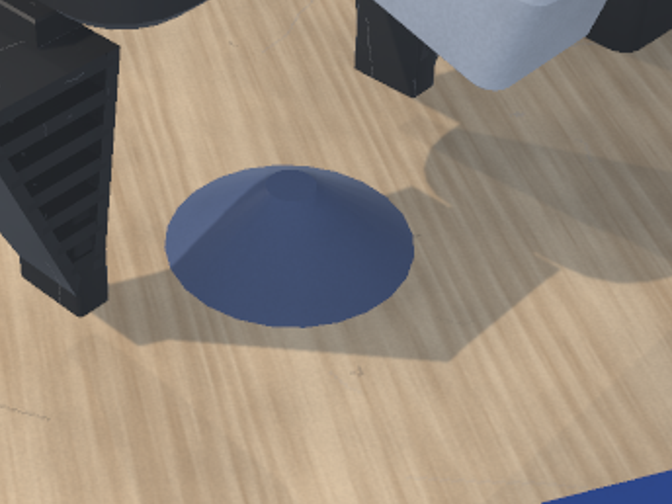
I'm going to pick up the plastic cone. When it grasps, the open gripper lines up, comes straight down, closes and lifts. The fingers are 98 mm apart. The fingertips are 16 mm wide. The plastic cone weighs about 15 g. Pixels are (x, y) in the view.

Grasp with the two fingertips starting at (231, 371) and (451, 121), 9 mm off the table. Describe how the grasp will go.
It slips out of the fingers as they lift.
